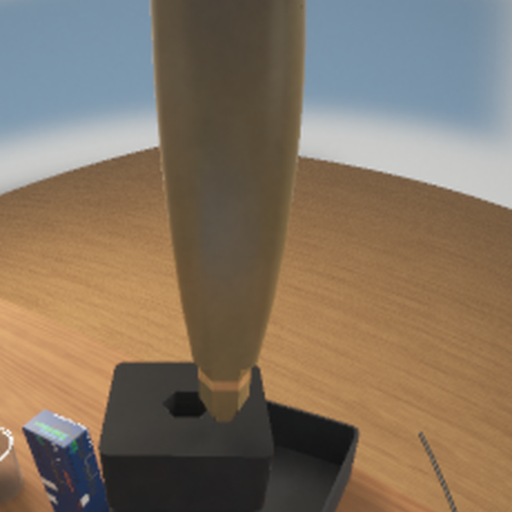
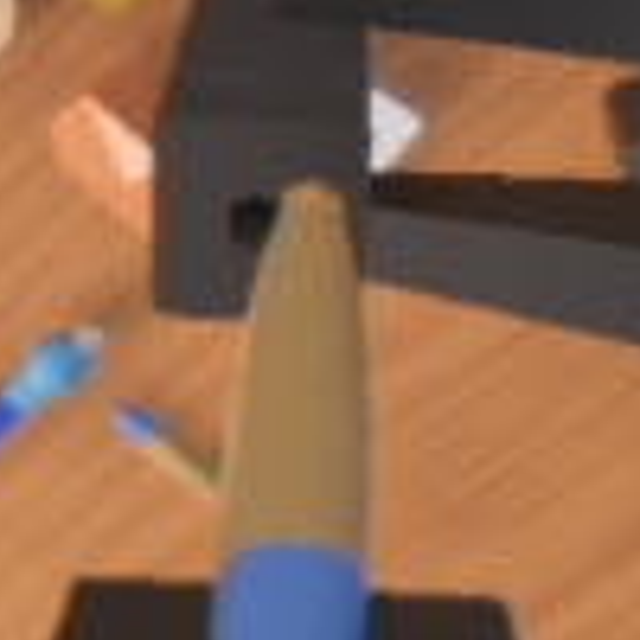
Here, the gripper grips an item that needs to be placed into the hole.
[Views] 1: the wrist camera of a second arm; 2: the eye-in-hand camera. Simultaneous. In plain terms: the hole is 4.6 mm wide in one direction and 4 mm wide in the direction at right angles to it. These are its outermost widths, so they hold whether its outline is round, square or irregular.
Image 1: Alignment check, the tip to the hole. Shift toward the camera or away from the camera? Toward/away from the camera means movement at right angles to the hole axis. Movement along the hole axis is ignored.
Away
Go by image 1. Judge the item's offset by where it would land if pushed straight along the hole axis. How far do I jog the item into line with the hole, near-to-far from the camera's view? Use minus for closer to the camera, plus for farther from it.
+3.3 mm
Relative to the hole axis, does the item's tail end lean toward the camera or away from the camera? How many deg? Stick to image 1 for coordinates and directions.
0°
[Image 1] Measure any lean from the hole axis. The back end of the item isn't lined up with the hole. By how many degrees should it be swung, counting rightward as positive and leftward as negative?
+2°
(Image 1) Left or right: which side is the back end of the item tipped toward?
Left
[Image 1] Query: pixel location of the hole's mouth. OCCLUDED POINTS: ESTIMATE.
(186, 403)
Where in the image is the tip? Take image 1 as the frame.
(223, 414)
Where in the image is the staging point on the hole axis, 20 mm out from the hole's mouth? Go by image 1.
(189, 192)
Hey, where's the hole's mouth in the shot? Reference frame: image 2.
(258, 224)
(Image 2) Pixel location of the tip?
(312, 193)
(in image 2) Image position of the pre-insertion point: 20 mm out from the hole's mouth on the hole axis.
(239, 386)
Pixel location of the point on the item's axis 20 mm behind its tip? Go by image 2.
(303, 363)
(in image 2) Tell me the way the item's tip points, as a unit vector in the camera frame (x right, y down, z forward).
[0.06, -0.60, 0.80]
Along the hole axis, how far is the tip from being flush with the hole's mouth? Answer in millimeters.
1.5 mm
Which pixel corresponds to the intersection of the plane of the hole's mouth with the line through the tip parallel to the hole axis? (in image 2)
(312, 184)
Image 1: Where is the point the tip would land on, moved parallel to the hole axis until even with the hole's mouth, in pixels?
(222, 427)
